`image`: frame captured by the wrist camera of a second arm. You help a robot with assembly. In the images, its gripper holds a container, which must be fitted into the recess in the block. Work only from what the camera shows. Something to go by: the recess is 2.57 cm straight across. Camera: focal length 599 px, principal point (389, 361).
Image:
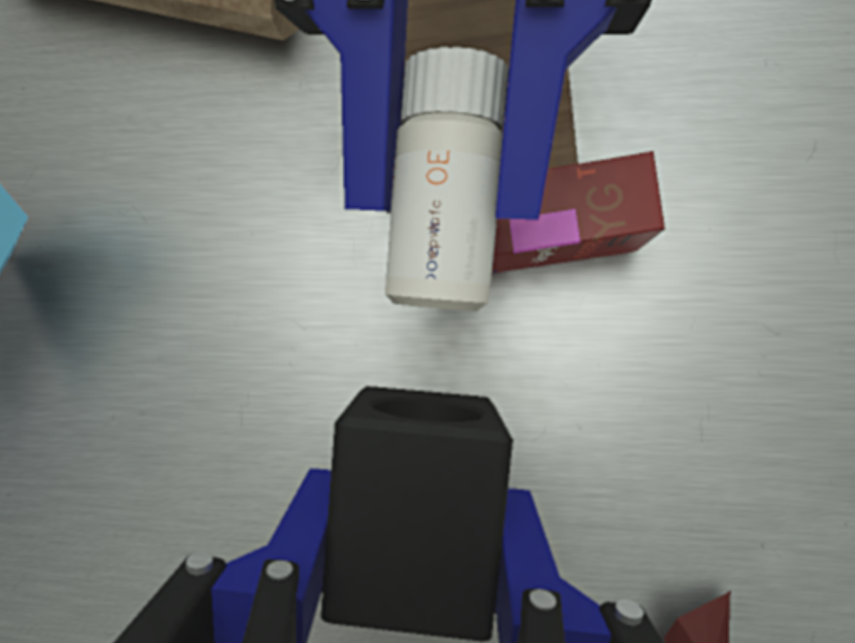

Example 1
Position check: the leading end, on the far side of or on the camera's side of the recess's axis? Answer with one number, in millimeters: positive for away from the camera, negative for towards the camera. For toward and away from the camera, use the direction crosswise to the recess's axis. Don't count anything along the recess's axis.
-2.2
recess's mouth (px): (427, 408)
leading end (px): (435, 307)
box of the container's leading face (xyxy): [392, 303, 477, 311]
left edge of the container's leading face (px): (392, 303)
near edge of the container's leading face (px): (435, 308)
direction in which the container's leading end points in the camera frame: [-0.08, 0.99, 0.12]
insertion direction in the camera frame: [-0.08, 0.99, 0.12]
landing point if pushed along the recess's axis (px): (426, 410)
